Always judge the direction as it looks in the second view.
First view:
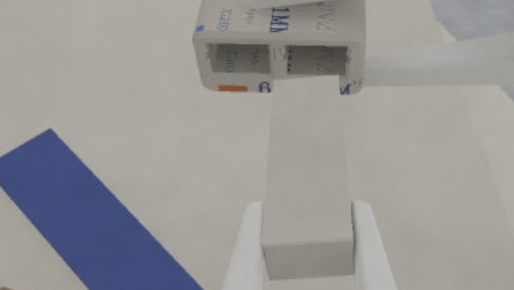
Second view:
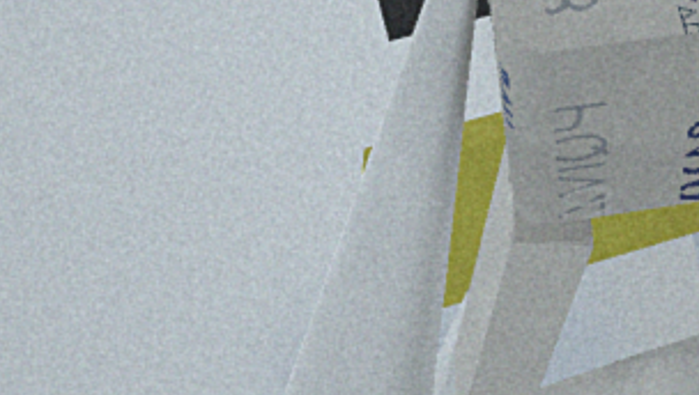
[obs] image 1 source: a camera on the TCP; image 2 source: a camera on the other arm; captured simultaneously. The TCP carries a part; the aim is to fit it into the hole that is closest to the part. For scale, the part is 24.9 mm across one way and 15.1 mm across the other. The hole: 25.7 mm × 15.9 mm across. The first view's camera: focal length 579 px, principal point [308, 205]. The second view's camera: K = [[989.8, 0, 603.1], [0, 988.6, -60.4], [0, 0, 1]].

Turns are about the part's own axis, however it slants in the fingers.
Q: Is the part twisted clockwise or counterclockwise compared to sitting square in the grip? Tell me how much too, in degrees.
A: 5 degrees clockwise
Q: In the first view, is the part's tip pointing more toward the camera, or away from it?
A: away
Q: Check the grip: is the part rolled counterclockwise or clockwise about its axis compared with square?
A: clockwise
